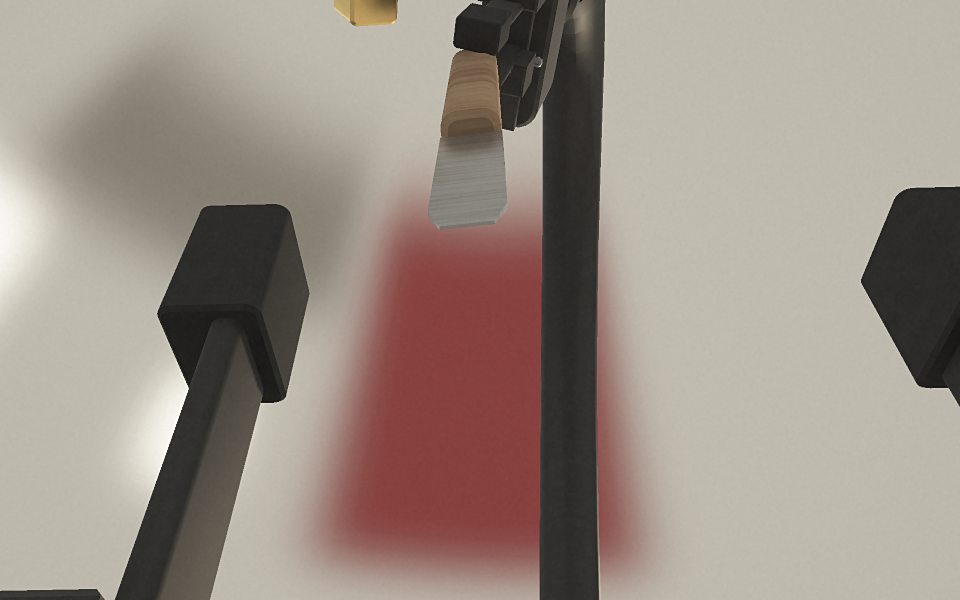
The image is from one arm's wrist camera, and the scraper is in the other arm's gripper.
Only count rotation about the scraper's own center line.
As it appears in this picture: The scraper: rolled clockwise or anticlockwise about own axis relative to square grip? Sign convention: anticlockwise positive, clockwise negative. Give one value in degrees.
+15
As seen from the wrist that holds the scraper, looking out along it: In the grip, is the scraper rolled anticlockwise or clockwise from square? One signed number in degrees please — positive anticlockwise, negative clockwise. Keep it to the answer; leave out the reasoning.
-15
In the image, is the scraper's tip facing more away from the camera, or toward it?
Toward
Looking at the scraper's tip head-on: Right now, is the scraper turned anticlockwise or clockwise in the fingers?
Anticlockwise
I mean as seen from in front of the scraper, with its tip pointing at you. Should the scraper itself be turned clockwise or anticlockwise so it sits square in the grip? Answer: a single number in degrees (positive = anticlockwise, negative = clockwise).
-15
